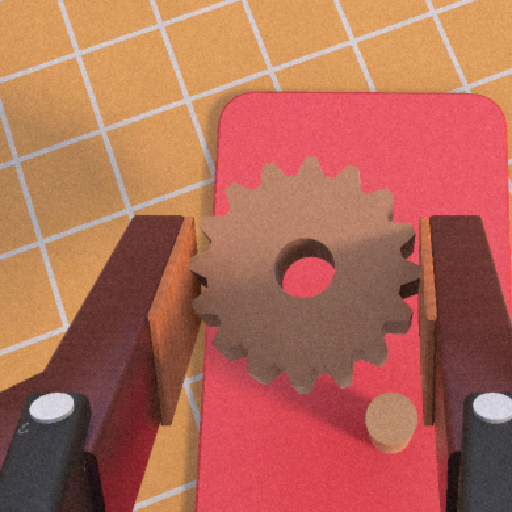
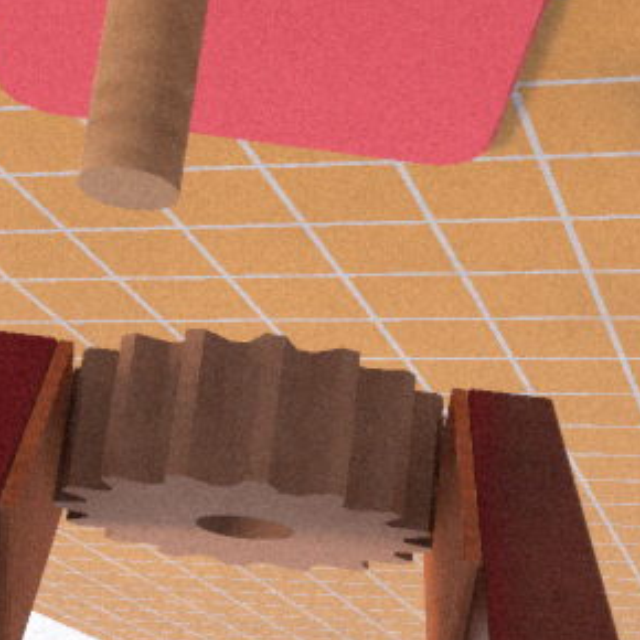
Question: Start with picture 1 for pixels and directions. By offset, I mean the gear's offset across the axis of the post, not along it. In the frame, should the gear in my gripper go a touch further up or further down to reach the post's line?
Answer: down

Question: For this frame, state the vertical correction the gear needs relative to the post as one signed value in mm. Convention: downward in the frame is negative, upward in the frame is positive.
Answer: -20.4 mm

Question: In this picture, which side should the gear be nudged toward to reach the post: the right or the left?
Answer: It should be nudged toward the right.

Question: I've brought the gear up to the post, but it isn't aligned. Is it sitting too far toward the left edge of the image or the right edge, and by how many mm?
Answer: The left edge, 13.0 mm

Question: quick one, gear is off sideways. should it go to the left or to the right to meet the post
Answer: to the right
